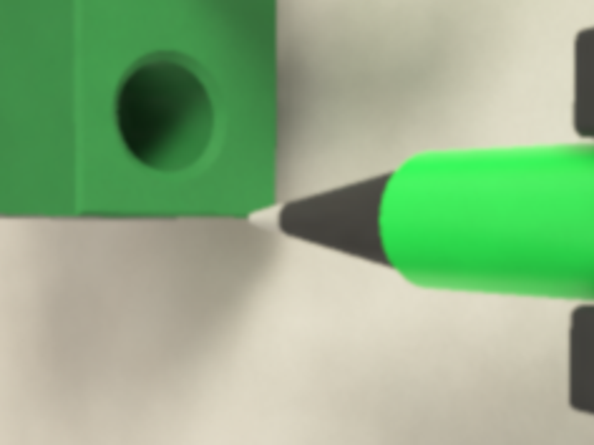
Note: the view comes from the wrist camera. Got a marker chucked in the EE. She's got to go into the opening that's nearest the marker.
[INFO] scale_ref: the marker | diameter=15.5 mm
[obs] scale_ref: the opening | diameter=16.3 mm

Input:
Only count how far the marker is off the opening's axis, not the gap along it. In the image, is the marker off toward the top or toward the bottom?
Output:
Bottom

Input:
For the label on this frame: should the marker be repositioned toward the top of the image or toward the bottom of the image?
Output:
Top

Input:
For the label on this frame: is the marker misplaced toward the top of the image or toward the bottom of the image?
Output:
Bottom

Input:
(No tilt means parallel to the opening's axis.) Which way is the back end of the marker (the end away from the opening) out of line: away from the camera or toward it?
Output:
Toward it

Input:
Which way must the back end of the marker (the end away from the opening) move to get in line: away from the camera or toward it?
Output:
Away from the camera

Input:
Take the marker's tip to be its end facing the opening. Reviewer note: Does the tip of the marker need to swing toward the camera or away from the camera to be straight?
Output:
The tip needs to swing 2° toward the camera.
